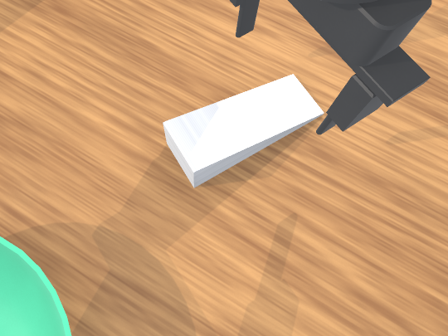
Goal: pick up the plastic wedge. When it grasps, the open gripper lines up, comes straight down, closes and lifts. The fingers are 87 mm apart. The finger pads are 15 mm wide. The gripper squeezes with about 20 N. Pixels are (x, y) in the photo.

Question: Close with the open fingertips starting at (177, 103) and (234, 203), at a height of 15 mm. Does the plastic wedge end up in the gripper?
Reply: Yes.
